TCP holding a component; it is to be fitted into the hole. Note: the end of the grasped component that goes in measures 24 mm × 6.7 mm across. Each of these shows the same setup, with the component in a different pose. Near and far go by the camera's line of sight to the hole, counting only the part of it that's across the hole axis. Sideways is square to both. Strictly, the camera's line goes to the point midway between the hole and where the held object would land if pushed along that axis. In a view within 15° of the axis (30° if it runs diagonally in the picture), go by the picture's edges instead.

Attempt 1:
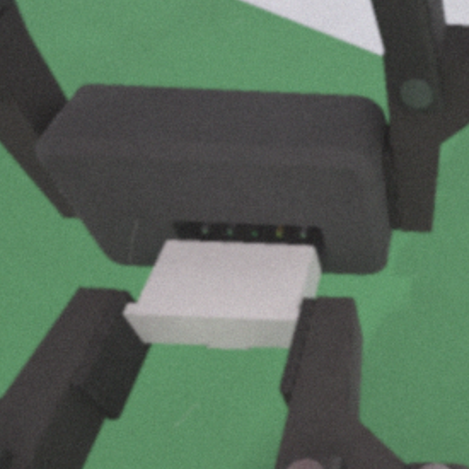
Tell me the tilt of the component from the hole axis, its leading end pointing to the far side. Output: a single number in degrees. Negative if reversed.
0.0
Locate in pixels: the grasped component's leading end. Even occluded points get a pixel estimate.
(246,256)
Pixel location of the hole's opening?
(251,239)

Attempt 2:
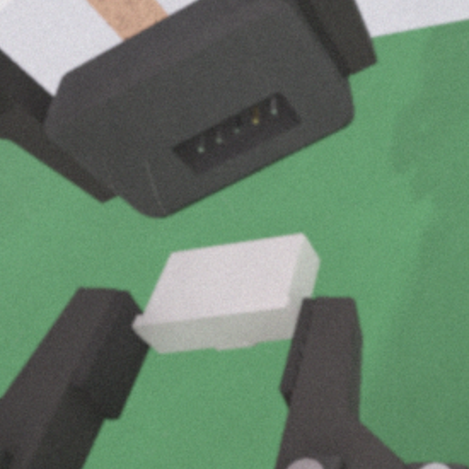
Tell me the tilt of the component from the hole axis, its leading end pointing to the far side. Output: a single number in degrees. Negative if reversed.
-6.1
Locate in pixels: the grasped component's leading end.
(246,256)
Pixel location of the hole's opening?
(237,135)

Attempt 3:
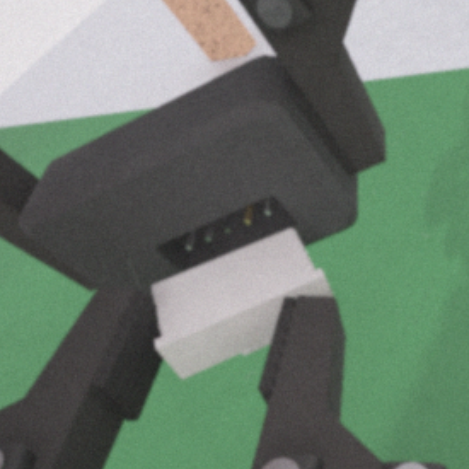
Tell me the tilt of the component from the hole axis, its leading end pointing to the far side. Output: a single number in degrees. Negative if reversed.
14.0
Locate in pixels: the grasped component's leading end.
(232,269)
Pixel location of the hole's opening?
(226,236)

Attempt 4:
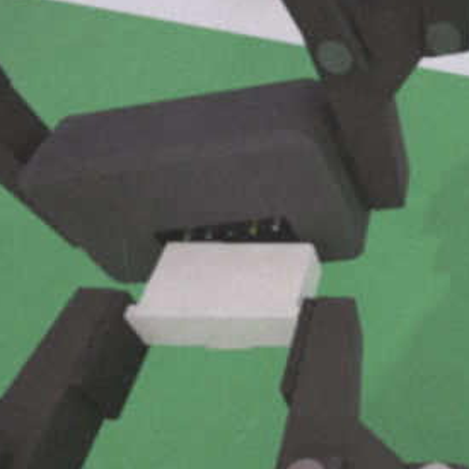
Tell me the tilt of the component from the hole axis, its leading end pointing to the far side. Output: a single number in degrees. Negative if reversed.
0.0
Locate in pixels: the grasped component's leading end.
(246,256)
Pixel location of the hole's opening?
(228,240)

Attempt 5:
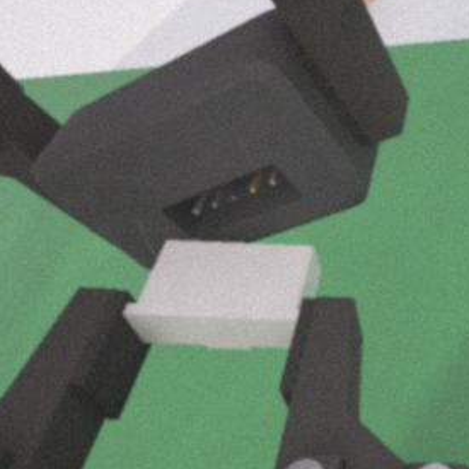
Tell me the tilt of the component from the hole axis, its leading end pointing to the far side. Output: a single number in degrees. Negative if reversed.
1.0
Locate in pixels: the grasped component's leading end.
(246,256)
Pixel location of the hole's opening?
(230,203)

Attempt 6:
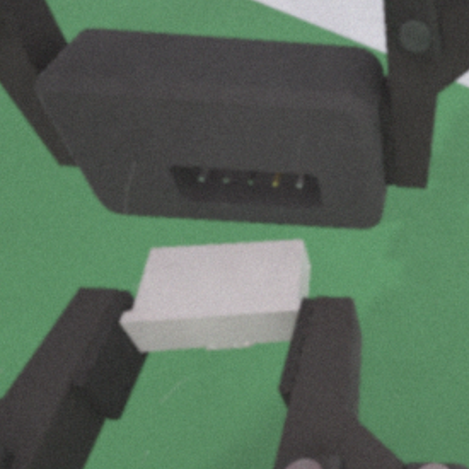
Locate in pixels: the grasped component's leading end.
(233,257)
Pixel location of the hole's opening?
(248,188)

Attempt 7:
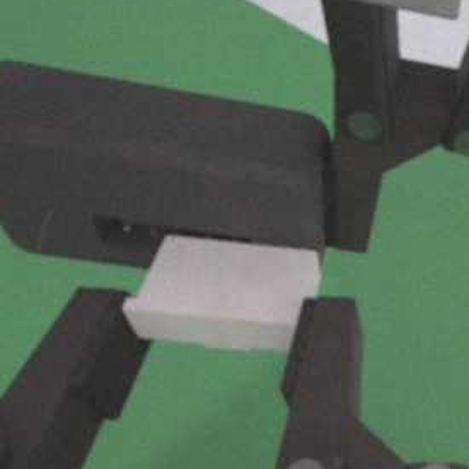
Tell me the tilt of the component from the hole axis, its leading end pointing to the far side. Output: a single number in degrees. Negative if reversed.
0.0
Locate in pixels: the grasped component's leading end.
(246,256)
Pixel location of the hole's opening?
(177,243)

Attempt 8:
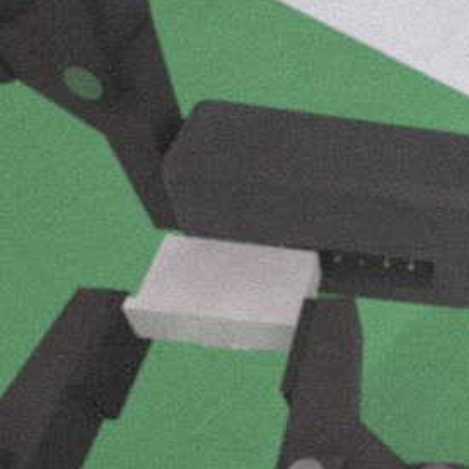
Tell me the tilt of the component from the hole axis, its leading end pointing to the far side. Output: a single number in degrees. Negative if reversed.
0.0
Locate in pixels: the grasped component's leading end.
(246,256)
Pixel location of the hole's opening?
(360,268)
